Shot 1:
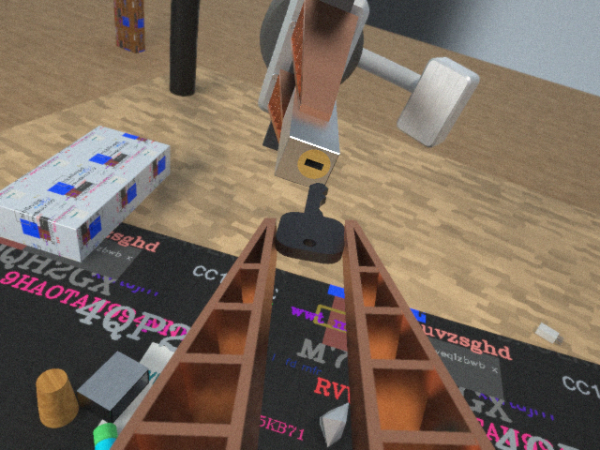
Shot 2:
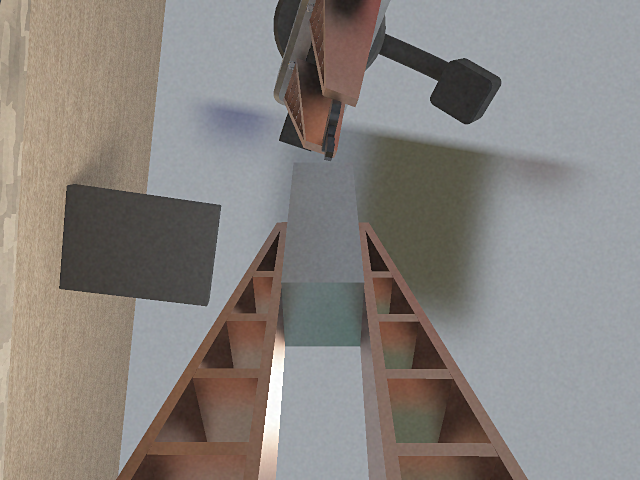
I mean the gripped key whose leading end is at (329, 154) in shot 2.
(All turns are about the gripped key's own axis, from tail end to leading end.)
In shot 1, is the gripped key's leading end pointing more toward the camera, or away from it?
Away

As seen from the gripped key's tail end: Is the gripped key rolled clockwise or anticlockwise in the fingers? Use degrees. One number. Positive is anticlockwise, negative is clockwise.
-8
